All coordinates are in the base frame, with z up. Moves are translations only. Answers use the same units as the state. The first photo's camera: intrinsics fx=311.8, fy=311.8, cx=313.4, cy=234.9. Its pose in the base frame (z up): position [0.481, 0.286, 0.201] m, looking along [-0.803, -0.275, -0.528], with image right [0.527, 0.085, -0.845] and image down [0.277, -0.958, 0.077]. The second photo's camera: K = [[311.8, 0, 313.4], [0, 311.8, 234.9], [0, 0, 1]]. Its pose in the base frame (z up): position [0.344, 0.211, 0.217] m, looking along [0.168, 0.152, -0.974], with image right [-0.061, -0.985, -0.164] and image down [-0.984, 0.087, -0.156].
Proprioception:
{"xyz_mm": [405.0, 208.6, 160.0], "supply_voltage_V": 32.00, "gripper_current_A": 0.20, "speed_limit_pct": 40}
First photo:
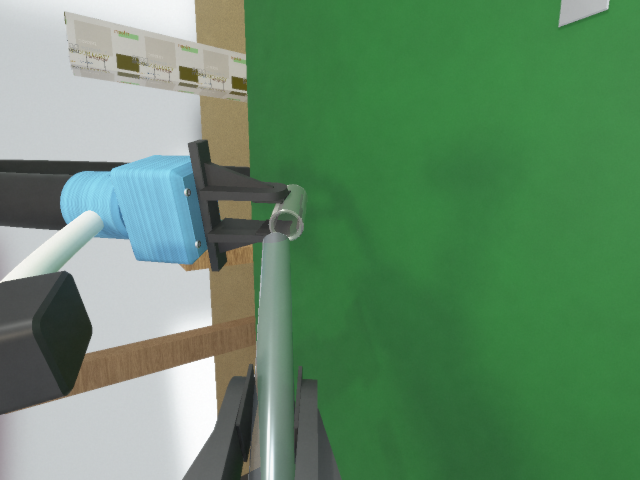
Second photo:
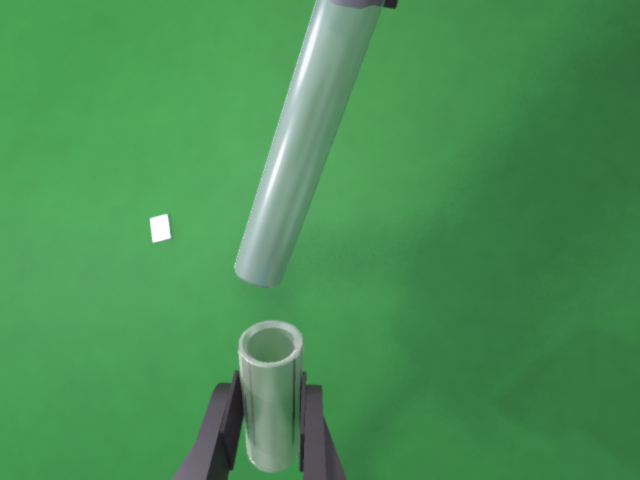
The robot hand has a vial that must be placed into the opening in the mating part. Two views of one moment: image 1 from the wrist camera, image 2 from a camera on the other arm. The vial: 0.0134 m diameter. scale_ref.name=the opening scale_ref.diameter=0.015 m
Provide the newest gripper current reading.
0.20 A
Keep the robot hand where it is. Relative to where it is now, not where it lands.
[0.0, 0.0, 0.0]
